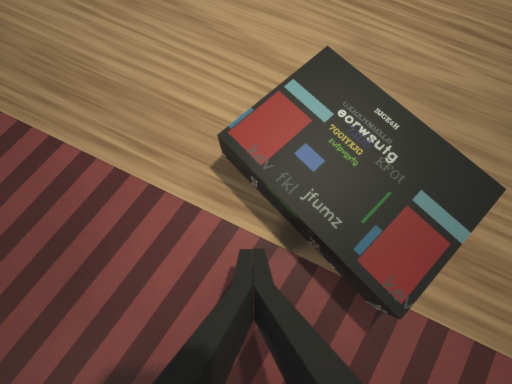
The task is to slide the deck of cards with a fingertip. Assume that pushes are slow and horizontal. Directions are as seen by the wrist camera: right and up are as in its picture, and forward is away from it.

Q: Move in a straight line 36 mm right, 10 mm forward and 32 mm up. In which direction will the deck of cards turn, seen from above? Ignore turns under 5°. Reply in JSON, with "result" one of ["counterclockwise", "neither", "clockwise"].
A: {"result": "neither"}
